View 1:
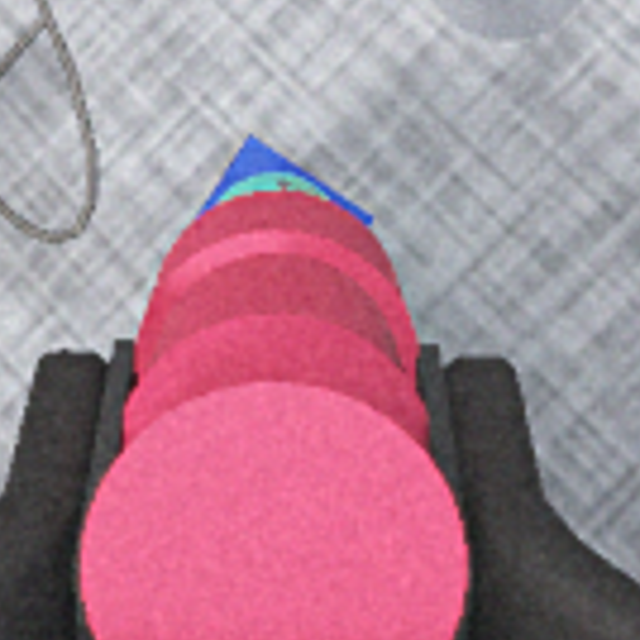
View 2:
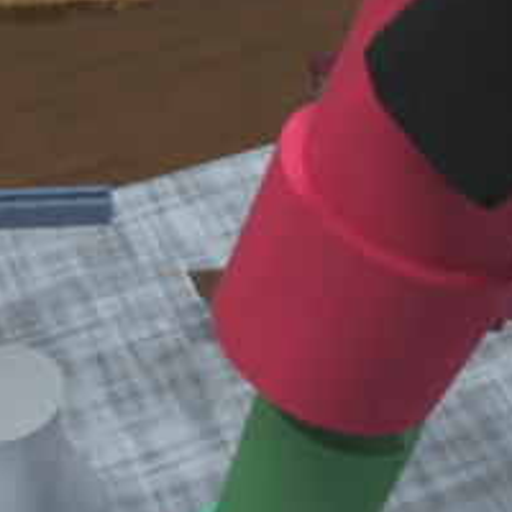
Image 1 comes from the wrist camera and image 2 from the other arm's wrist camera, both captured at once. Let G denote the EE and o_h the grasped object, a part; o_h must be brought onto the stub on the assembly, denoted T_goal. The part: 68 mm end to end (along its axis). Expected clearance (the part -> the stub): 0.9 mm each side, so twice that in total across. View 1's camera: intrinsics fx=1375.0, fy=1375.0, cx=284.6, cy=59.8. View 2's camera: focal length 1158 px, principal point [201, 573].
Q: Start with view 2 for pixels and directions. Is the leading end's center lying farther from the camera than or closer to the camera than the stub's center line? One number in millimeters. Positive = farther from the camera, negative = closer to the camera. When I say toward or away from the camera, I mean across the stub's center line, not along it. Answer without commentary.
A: -5.3
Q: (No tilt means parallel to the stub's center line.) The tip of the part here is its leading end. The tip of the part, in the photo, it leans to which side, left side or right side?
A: left
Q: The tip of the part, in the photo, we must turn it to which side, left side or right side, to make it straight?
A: right
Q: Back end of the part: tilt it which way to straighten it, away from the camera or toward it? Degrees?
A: Away from the camera, 4°
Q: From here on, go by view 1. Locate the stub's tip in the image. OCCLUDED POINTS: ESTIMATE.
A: [315, 329]
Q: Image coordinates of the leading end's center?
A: [277, 312]
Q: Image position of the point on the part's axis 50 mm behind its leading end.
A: [275, 471]
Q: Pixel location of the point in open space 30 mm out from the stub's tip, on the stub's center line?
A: [339, 380]
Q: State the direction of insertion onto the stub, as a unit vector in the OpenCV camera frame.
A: [-0.07, 0.01, 1.00]
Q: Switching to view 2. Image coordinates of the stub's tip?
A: [344, 397]
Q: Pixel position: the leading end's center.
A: [329, 342]
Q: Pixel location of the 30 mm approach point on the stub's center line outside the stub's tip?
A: [430, 197]
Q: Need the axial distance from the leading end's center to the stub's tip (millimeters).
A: 10.5 mm
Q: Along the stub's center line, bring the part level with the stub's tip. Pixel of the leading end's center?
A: [303, 406]
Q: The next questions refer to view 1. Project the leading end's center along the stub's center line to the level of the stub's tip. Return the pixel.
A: [272, 298]
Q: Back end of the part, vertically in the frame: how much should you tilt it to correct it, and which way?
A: 6°, up
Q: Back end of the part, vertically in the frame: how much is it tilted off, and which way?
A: 6°, down
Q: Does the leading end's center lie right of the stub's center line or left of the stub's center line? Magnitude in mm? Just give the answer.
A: left, 5.6 mm
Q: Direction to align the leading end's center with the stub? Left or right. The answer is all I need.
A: right
